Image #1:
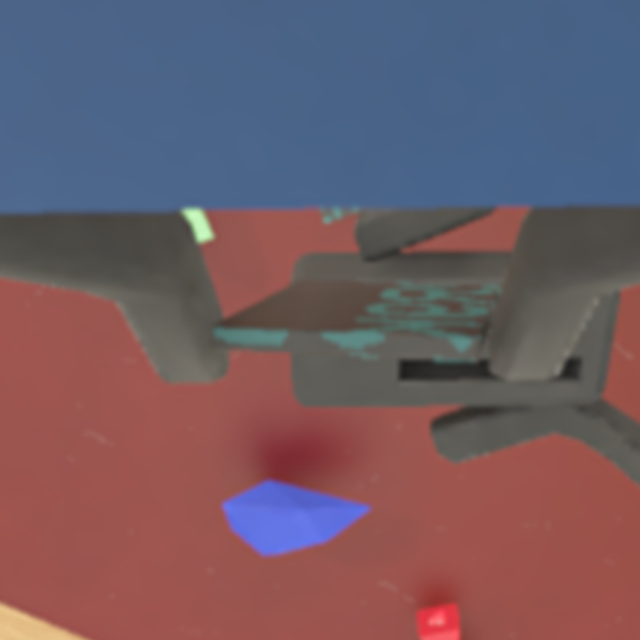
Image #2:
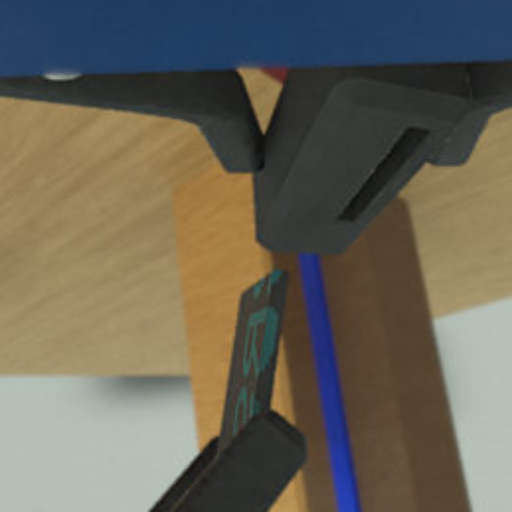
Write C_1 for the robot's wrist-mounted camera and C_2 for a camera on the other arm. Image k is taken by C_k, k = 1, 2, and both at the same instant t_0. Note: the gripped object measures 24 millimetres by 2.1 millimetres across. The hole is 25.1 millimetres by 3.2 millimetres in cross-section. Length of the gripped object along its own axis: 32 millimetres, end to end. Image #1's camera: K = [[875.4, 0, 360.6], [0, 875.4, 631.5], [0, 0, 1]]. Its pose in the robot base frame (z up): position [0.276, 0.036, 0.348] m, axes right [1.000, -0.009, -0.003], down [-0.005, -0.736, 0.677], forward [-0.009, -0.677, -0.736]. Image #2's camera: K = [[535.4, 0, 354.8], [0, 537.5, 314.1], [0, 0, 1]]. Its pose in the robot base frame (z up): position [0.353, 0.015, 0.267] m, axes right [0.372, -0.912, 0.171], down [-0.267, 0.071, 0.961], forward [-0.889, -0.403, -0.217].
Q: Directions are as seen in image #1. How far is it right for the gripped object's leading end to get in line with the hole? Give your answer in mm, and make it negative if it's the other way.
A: 9.1
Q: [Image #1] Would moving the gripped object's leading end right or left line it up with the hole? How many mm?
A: 9.1 mm right
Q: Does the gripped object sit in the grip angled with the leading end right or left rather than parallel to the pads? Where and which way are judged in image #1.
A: right
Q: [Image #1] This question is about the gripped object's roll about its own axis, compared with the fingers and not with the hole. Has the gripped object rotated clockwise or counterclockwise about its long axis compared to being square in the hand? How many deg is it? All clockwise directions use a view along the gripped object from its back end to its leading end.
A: 1° clockwise
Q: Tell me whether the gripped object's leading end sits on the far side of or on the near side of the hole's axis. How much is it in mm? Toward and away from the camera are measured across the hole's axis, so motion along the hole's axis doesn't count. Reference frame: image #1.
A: 17.0 mm to the near side
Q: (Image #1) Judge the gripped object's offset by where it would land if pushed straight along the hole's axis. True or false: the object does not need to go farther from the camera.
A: False
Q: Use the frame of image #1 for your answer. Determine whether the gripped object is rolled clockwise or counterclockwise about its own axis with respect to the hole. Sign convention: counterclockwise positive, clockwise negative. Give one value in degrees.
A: 0
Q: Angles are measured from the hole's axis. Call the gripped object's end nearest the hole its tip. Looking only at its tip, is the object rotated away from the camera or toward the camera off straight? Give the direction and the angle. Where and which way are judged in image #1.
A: Away from the camera, 12°
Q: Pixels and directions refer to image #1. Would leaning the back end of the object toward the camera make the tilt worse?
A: Yes
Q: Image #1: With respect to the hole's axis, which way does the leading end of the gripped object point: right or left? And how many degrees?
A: 8° right
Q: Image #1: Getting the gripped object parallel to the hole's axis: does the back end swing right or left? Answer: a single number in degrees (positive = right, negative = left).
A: 8
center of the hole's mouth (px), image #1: (490, 370)
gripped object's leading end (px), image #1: (397, 292)
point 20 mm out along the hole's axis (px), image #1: (511, 432)
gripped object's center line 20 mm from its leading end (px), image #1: (366, 320)
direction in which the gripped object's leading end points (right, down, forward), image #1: [0.19, -0.48, 0.86]
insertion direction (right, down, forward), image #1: [-0.01, -0.61, 0.79]
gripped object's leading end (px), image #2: (261, 283)
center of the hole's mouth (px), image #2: (377, 183)
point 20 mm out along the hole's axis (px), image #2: (394, 324)
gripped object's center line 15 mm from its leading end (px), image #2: (246, 387)
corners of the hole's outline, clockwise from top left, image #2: (409, 128), (433, 132), (354, 223), (336, 222)
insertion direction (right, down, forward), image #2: [-0.09, -0.96, 0.26]
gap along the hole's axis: 10.3 mm
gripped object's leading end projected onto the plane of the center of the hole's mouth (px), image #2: (258, 218)
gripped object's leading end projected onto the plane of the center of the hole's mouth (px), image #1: (394, 268)
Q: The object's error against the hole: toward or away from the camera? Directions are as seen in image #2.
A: Away
